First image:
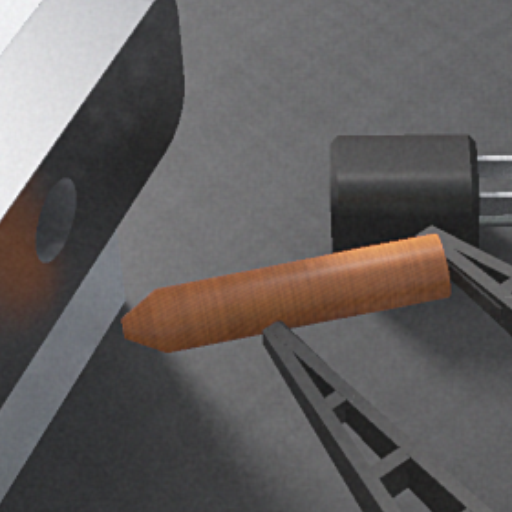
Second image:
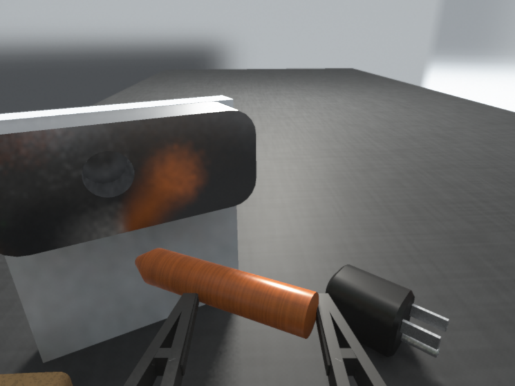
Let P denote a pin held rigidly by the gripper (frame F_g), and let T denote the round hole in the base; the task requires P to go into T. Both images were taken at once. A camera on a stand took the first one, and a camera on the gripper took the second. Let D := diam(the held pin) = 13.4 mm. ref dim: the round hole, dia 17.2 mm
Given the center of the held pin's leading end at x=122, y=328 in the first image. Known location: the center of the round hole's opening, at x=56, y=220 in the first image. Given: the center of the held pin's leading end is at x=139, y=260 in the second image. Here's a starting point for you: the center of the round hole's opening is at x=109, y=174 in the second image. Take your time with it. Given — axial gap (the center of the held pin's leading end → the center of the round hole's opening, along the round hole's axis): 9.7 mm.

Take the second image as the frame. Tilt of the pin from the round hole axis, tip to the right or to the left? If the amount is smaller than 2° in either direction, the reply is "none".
left
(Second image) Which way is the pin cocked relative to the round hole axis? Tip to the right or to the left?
left
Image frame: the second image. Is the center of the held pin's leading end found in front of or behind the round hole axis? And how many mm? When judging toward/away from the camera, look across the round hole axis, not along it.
behind, 32.0 mm
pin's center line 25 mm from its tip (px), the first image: x=241, y=305
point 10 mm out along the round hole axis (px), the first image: x=101, y=233
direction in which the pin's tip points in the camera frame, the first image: [-0.98, 0.19, -0.05]
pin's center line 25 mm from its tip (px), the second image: x=193, y=277
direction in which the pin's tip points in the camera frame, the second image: [-0.89, -0.15, 0.43]
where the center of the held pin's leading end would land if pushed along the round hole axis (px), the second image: x=133, y=248
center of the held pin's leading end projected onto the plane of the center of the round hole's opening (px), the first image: x=80, y=315
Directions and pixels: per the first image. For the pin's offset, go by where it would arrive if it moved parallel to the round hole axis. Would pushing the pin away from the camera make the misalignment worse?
Yes
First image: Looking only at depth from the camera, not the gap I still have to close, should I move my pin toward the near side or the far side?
Toward the near side.
